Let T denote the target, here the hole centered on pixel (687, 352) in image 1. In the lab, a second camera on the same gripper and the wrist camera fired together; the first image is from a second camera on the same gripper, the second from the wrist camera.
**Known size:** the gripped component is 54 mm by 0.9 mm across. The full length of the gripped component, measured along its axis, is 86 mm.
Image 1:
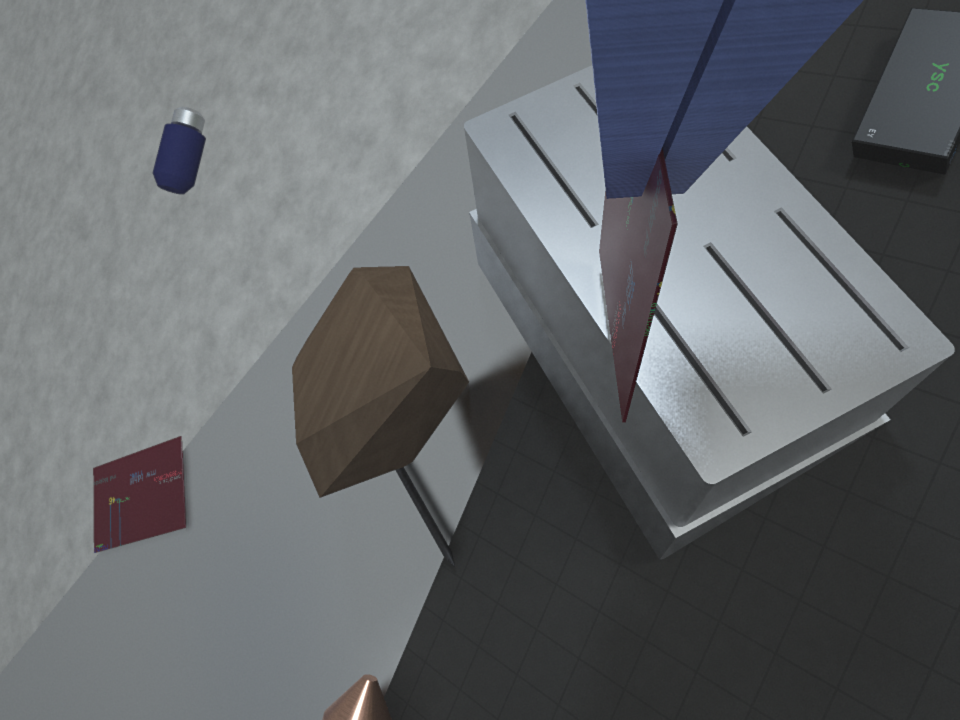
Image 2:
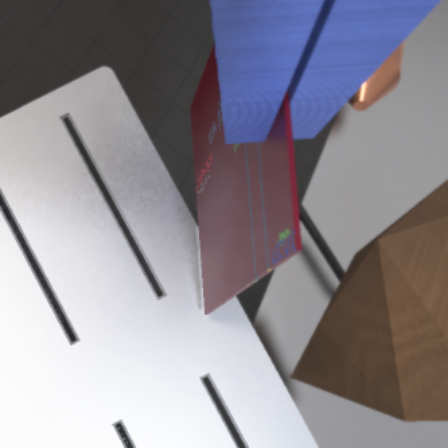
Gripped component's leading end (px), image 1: (611, 332)
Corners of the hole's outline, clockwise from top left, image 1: (634, 284), (639, 282), (746, 428), (741, 431)
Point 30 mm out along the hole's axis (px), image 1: (708, 298)
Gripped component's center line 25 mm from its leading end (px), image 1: (619, 284)
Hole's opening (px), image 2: (112, 205)
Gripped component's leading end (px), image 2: (198, 210)
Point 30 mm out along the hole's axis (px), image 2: (118, 172)
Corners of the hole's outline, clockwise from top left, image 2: (63, 120), (69, 117), (162, 291), (157, 294)
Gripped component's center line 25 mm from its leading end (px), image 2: (215, 183)
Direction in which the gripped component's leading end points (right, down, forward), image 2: [0.00, 0.10, 1.00]
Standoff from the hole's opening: 7.7 mm
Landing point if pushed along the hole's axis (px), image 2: (194, 217)
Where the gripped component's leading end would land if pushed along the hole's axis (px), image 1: (609, 344)

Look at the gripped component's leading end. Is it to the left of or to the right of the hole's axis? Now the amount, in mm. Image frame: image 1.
21.6 mm left

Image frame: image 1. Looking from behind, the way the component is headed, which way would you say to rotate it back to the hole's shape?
Counterclockwise.

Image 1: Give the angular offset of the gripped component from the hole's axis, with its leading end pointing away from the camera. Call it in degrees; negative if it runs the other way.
0

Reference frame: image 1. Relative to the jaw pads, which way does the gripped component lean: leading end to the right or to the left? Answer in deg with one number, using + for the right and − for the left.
2
